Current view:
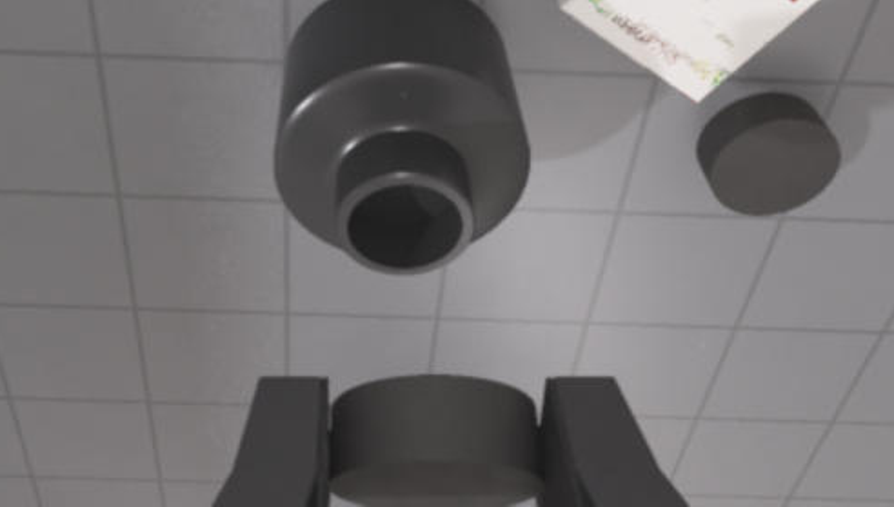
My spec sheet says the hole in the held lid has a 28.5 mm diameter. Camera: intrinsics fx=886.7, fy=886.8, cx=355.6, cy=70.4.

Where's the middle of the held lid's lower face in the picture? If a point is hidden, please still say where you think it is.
(432, 408)
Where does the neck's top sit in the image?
(405, 228)
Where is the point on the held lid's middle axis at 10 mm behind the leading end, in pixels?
(435, 478)
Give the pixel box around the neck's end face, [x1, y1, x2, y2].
[337, 176, 473, 275]
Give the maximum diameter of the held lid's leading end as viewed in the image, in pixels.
204 px
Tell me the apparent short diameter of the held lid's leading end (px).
64 px
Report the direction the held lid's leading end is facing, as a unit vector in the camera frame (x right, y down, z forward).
[0.02, -0.79, 0.61]
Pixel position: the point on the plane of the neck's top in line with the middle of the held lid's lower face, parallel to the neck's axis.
(417, 211)
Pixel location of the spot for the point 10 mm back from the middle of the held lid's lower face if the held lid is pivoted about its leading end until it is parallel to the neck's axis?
(437, 469)
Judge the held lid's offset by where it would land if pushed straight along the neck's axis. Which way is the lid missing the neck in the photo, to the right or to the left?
It's missing it to the right.
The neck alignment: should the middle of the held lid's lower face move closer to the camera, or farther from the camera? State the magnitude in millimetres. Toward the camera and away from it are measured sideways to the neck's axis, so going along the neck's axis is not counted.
Farther, 4 mm
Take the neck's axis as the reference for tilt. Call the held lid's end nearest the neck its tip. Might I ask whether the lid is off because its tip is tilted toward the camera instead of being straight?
Yes
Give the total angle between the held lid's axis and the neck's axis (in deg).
18°
